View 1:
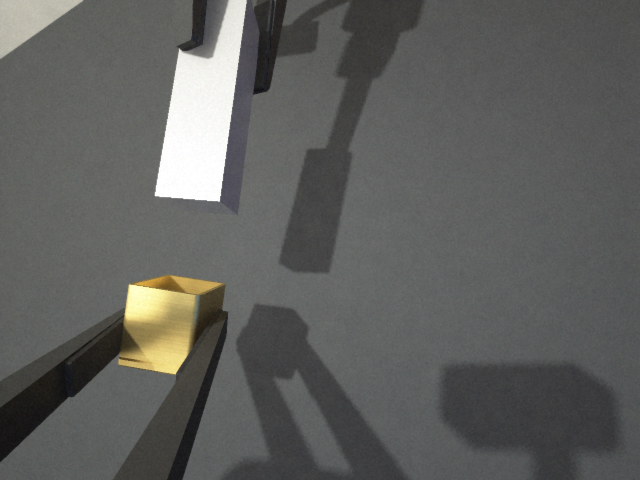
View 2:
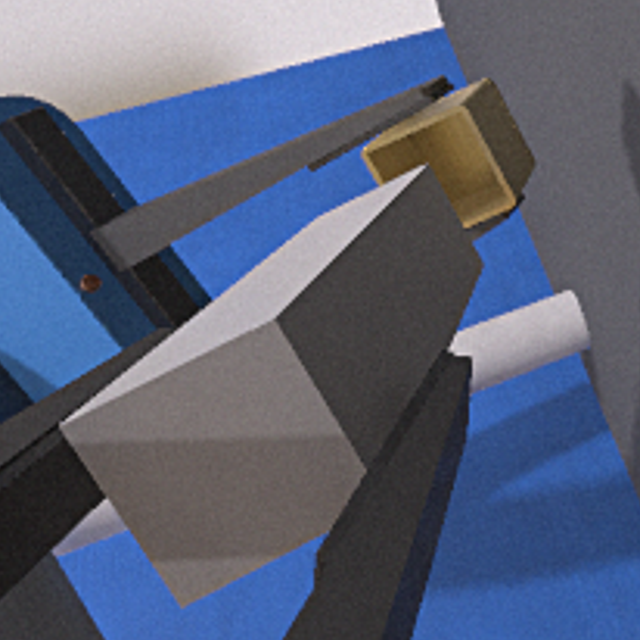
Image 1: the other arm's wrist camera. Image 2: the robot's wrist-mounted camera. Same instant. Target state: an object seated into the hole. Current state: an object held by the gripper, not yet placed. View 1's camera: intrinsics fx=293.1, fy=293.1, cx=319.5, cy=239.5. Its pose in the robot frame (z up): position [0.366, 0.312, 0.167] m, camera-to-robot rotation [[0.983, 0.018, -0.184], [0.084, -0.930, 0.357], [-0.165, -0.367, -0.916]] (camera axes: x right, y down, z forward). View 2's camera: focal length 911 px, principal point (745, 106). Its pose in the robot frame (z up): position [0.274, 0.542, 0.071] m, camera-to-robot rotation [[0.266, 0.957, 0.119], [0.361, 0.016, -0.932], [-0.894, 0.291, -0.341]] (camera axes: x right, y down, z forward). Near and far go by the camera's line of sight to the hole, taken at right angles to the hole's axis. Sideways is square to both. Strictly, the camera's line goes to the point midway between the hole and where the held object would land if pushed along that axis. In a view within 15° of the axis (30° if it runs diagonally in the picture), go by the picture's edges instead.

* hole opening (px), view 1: (182, 283)
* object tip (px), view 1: (200, 206)
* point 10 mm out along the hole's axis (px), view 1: (186, 257)
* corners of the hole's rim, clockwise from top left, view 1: (132, 284), (169, 275), (222, 283), (197, 294)
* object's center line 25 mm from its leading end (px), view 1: (209, 143)
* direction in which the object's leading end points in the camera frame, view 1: [-0.09, 0.99, -0.13]
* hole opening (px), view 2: (439, 177)
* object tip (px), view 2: (402, 241)
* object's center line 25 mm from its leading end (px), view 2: (370, 282)
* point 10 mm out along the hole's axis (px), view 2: (426, 193)
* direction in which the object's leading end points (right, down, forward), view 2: [-0.16, -0.12, 0.98]
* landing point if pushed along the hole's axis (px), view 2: (445, 188)
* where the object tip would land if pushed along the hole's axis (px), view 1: (189, 284)
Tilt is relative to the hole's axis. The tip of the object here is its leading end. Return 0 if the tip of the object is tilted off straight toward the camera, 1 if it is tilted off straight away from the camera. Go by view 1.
0
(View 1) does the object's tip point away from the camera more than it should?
no
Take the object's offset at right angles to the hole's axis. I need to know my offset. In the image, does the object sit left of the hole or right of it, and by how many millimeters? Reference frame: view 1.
Right of it, 2.5 mm
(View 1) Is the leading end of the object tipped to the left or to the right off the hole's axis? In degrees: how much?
0°
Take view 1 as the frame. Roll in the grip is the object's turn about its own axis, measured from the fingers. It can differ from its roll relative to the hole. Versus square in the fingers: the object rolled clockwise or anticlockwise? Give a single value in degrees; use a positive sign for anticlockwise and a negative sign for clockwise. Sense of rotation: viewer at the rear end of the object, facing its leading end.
+32
